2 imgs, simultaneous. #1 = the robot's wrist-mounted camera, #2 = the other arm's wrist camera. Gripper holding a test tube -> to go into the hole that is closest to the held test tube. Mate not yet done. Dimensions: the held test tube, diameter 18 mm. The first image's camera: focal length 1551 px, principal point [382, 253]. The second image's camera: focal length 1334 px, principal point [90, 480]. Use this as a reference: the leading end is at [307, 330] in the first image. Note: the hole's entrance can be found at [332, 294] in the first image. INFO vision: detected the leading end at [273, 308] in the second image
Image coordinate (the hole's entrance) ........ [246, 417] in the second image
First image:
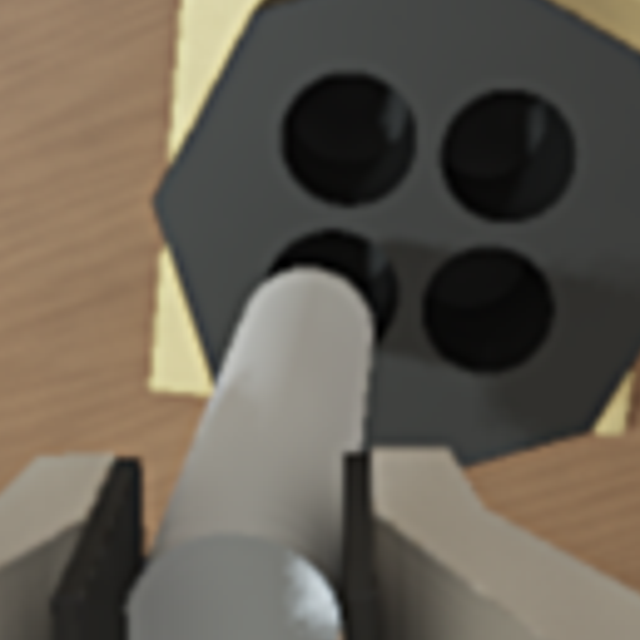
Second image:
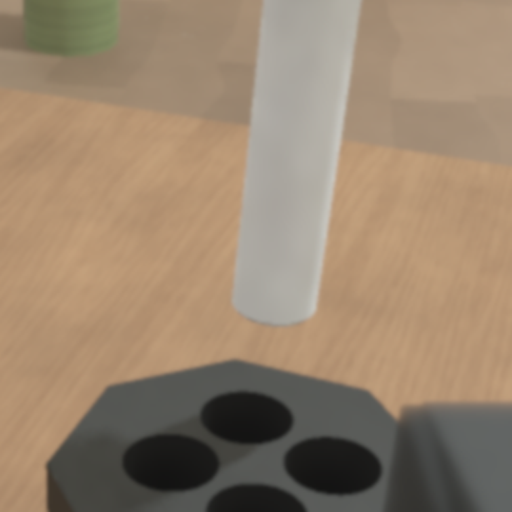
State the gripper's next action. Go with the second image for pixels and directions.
Tilt the test tube's rear end 2° towards the camera, pivoting on its leading end. Move the test tube 4 mm left and 1 mm towards the camera. Then push it straight in.
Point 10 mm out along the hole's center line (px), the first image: [331, 311]
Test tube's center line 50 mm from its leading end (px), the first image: [276, 458]
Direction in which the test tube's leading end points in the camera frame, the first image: [0.02, -0.23, 0.97]
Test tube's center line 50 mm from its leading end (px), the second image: [301, 80]
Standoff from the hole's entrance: 28 mm
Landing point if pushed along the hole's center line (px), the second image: [263, 415]
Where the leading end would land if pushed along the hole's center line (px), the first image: [312, 280]
